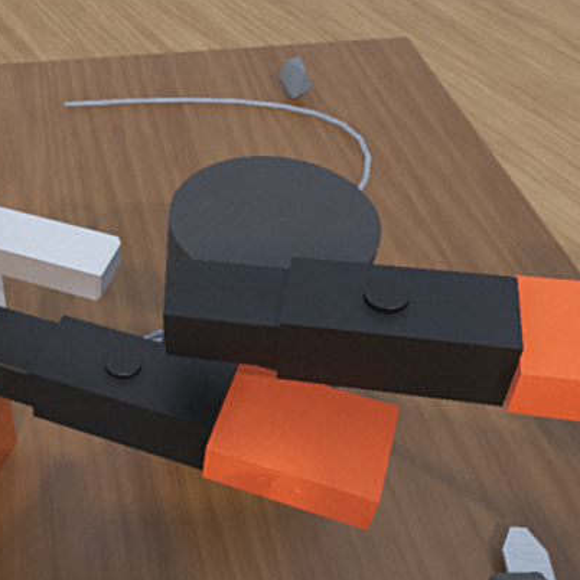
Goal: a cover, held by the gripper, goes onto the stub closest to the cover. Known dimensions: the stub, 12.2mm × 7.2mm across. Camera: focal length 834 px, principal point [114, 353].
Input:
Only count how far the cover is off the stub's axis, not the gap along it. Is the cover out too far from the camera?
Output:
Yes

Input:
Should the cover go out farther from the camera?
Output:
No

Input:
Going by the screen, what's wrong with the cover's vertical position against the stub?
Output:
It's low

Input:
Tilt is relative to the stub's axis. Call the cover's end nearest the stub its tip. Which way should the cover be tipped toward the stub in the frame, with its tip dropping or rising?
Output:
rising
